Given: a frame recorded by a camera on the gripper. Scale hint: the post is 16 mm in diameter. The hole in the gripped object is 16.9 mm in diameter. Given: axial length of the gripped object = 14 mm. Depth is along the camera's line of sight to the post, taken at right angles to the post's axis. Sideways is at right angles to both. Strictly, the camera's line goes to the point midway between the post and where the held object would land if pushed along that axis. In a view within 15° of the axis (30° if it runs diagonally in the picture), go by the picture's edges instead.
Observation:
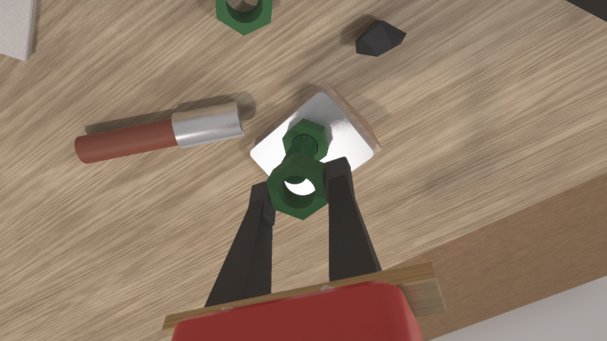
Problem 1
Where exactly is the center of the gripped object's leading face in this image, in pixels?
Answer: (301, 179)

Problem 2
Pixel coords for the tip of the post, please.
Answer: (293, 171)

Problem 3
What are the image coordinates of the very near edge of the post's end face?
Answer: (298, 159)

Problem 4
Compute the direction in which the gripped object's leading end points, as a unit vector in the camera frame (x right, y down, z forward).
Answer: [0.15, -0.41, 0.90]

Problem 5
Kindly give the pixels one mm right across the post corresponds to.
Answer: 1.9

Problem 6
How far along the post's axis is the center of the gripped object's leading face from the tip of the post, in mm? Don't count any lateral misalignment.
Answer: 8 mm

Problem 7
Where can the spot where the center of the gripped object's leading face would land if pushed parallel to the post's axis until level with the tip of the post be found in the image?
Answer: (304, 172)

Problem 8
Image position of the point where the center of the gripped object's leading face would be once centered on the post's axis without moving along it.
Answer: (290, 178)

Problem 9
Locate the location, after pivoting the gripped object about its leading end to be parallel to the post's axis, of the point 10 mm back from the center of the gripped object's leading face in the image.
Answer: (297, 188)

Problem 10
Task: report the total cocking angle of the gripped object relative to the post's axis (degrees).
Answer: 0 degrees
